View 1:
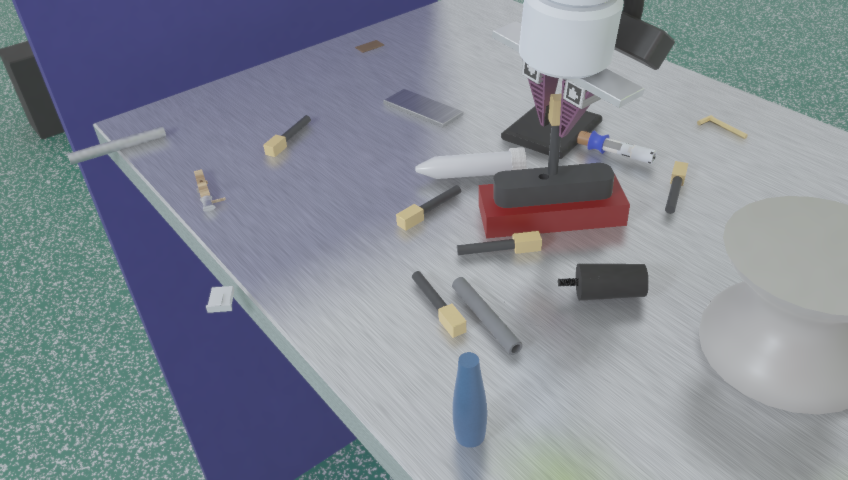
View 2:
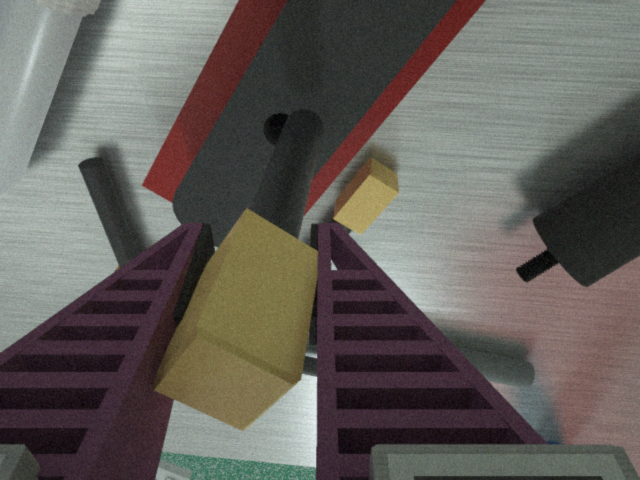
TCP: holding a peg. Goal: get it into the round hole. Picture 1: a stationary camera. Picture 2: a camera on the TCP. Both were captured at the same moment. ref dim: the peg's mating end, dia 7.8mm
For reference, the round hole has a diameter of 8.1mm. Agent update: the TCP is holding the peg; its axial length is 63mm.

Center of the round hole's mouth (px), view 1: (543, 176)
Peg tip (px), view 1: (552, 172)
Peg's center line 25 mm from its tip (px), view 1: (555, 144)
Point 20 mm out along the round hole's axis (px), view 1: (545, 154)
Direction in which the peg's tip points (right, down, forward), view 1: [0.03, 0.79, 0.61]
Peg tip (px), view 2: (304, 127)
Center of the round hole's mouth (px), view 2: (281, 130)
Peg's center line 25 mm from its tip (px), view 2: (285, 187)
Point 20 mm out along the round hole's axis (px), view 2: (264, 177)
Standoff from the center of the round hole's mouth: 0.0050 m
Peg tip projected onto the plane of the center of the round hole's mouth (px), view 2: (307, 117)
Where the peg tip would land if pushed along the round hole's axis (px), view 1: (552, 178)
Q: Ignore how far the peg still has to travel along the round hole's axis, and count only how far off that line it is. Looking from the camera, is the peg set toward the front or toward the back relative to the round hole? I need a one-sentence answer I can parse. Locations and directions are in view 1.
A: It is set toward the front.
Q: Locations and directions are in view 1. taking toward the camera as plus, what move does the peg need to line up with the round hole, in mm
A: -1.3 mm
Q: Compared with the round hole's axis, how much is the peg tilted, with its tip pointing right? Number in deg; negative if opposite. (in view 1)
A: -1.1
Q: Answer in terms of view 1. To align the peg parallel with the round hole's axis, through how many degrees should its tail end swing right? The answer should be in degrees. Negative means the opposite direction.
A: -1.1
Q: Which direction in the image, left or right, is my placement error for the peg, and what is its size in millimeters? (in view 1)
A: Right, 6.3 mm
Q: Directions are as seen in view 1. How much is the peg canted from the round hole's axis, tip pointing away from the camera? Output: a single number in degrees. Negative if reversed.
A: -1.7
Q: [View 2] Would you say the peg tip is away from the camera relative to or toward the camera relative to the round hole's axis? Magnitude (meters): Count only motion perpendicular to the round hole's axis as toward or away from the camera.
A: 0.0048 m toward
